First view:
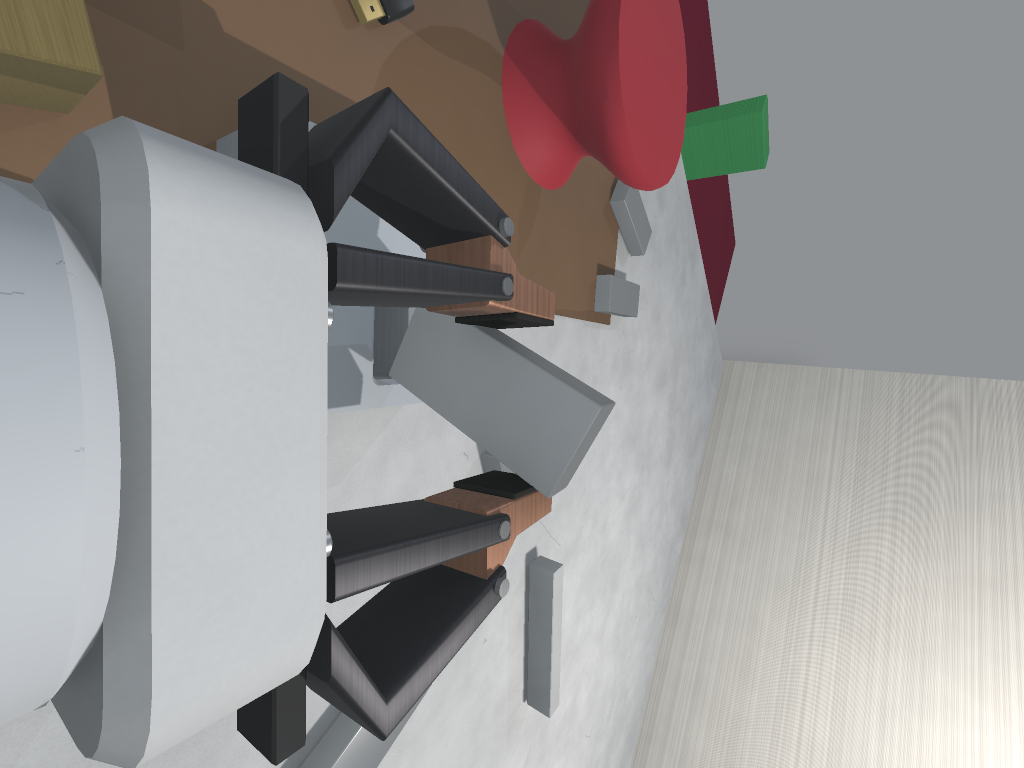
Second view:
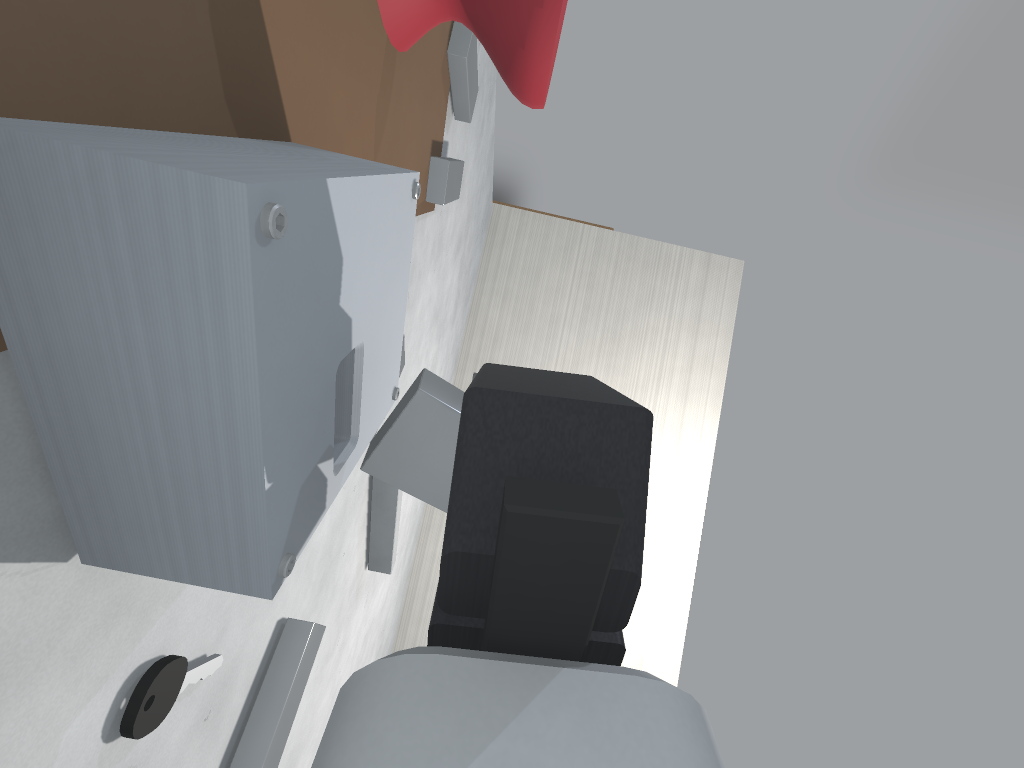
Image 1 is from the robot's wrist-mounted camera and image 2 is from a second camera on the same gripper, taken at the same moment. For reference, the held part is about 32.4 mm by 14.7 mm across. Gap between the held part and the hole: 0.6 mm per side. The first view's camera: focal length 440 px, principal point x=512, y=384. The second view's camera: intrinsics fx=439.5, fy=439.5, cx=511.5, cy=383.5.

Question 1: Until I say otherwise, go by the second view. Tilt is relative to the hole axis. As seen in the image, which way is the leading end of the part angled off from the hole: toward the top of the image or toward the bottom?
top
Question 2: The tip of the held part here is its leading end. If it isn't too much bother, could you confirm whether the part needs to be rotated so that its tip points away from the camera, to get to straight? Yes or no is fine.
Yes
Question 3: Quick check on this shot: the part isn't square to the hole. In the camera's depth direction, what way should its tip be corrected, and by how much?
Away from the camera, 20°
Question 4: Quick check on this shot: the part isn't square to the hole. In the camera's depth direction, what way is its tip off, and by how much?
Toward the camera, 20°
